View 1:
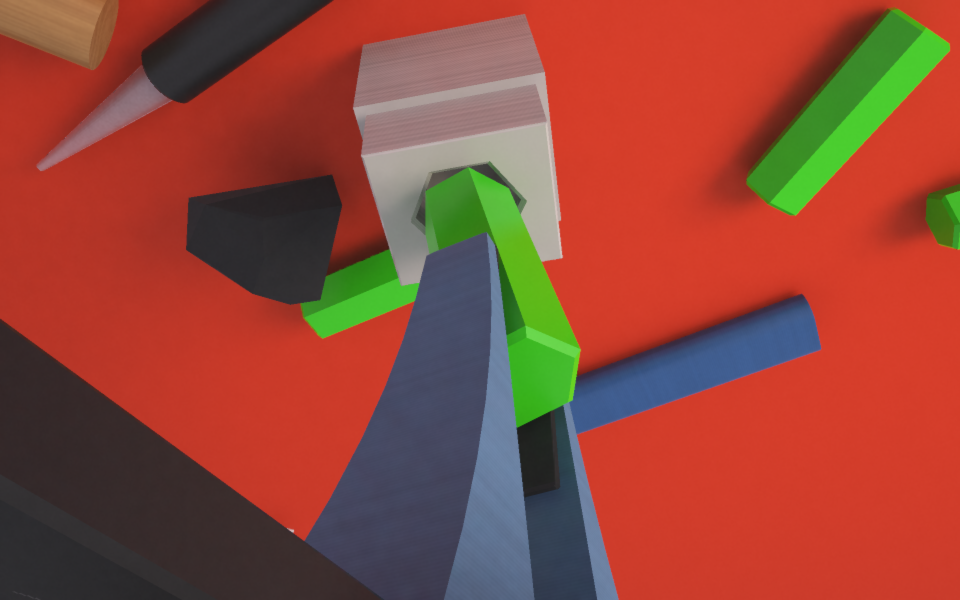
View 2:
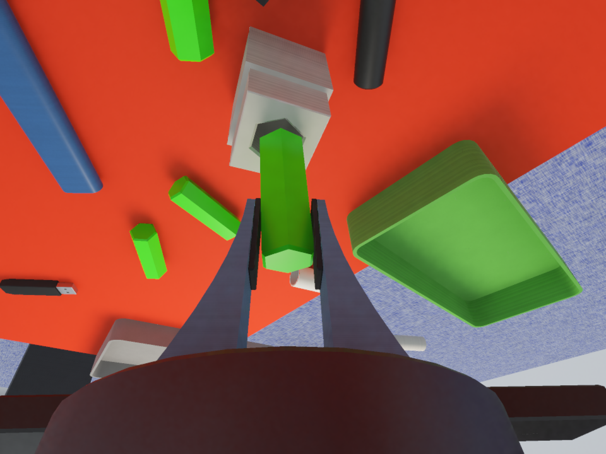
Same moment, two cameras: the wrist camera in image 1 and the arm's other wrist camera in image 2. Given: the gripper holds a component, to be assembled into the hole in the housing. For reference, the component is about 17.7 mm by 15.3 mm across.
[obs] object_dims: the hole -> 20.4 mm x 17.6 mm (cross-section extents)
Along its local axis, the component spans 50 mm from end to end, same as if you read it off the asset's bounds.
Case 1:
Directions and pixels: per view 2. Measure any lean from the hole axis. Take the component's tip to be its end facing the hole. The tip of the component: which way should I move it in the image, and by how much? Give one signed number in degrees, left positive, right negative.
-2°
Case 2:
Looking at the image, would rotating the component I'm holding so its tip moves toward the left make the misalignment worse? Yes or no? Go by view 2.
Yes
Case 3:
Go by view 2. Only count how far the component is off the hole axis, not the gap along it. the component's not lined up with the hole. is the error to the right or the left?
to the right
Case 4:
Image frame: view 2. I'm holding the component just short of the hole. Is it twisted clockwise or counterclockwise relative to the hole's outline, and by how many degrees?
Counterclockwise, 18 degrees.
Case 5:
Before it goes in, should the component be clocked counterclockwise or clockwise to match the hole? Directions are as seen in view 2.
clockwise
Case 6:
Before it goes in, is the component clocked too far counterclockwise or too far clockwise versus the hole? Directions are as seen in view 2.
counterclockwise
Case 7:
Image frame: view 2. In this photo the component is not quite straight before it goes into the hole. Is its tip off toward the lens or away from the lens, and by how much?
Toward the lens, 7°
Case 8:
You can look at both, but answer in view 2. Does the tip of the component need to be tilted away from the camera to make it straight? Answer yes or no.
yes
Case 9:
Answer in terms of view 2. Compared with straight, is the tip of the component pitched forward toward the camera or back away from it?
The tip is pitched forward toward the camera.
